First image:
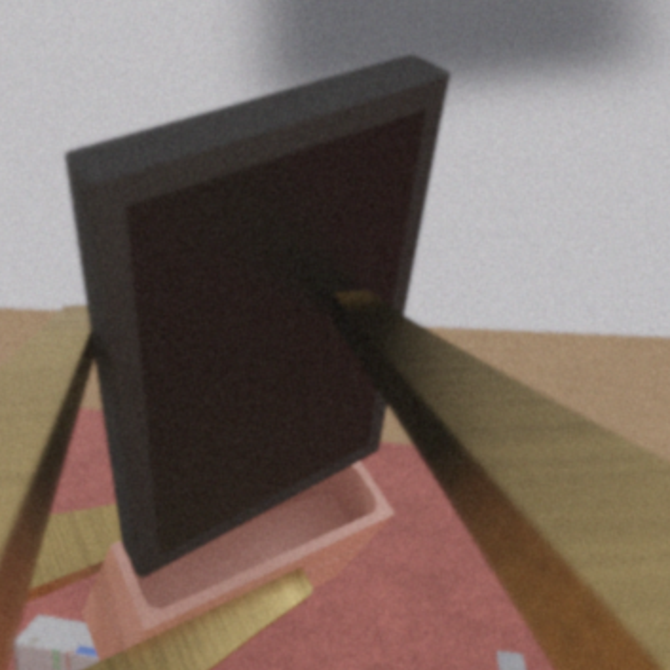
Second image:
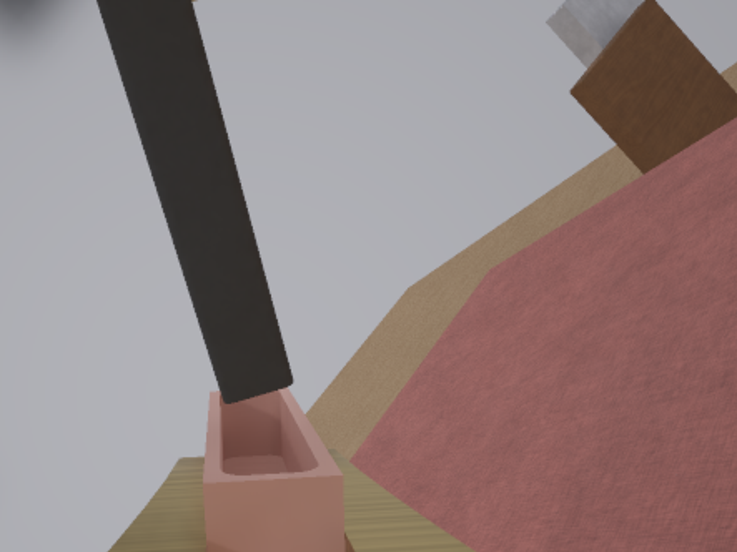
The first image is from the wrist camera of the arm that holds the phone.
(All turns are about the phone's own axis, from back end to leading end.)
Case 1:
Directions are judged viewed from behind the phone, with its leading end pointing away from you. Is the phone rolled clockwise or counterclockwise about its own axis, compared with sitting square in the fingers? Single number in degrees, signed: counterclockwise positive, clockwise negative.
26
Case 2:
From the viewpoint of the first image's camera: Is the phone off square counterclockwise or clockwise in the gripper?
counterclockwise
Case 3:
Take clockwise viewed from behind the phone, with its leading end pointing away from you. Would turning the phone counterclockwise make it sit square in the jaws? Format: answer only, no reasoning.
no
